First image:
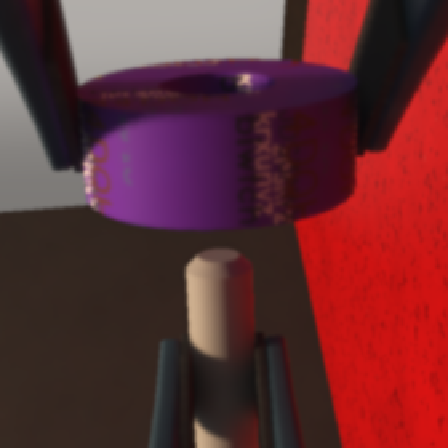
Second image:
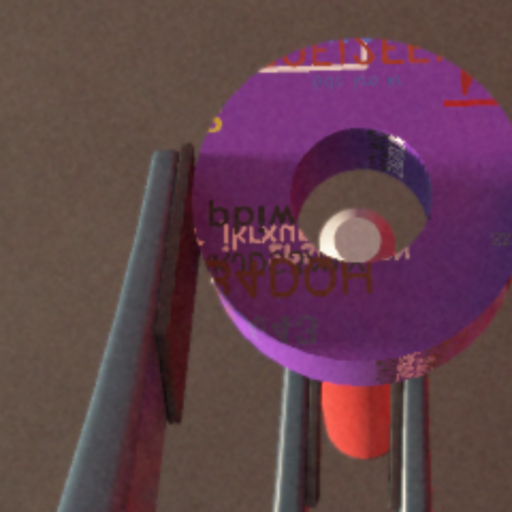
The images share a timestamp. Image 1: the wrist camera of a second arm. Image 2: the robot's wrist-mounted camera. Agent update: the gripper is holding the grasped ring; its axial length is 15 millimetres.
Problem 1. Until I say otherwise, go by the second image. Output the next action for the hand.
It's lined up and straight, so push it straight on.

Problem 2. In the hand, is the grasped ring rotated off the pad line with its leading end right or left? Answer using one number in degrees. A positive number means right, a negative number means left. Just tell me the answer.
0

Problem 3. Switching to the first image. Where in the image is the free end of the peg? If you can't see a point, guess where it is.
(218, 255)

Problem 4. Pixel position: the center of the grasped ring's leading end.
(221, 189)

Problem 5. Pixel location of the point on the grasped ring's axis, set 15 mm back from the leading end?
(217, 83)

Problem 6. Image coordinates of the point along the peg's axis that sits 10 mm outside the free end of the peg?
(215, 190)

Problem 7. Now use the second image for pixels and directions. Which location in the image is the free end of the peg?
(357, 240)

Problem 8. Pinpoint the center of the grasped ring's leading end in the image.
(362, 231)

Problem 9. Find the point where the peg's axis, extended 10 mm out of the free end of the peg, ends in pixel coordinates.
(356, 217)

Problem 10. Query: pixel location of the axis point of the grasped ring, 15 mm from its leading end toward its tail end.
(361, 194)

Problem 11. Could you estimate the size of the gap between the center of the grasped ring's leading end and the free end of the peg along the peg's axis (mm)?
10.8 mm

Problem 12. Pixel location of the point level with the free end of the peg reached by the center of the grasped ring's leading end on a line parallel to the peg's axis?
(363, 255)

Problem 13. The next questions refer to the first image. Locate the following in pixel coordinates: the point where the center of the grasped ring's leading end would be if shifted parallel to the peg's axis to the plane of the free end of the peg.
(224, 259)

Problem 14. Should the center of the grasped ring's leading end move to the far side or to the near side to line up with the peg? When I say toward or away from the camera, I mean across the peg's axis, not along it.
Far side

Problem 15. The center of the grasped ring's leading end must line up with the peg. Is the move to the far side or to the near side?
Far side
